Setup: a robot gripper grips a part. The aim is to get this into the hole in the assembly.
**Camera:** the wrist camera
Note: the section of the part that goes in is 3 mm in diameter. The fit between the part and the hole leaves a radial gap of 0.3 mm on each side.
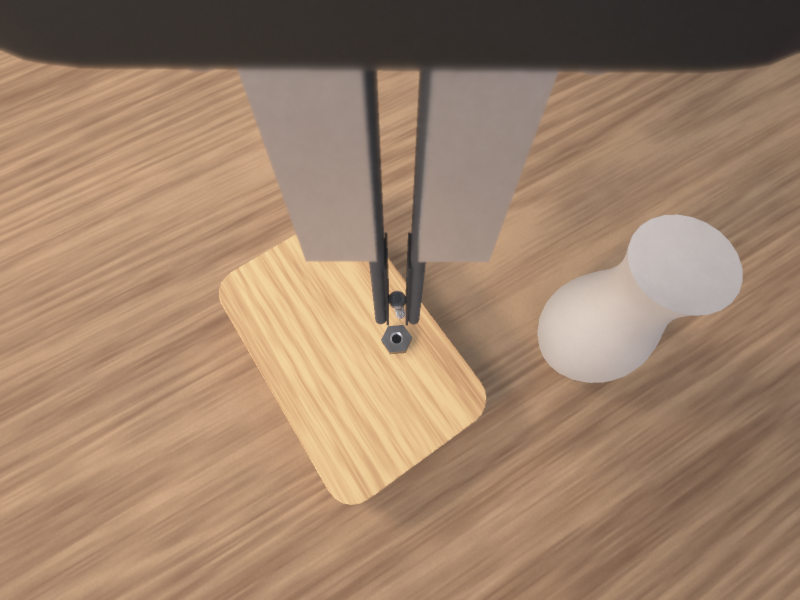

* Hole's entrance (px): [396, 338]
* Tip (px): [400, 314]
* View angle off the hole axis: 15 deg
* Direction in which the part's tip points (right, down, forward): [0.04, 0.19, 0.98]
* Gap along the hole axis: 18.9 mm
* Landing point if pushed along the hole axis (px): [401, 331]
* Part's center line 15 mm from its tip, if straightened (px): [399, 298]
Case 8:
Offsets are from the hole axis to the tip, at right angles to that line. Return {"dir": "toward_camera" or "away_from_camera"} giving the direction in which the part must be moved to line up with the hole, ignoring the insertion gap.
{"dir": "toward_camera"}
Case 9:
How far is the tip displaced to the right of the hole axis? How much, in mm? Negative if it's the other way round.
+2.1
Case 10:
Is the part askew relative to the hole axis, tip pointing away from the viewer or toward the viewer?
Away
